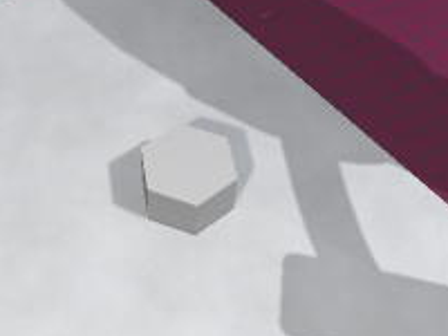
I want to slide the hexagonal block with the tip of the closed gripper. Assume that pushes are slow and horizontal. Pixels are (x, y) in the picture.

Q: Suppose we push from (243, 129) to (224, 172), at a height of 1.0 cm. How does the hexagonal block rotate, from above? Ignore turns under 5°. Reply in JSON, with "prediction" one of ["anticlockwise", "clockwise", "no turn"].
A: {"prediction": "clockwise"}
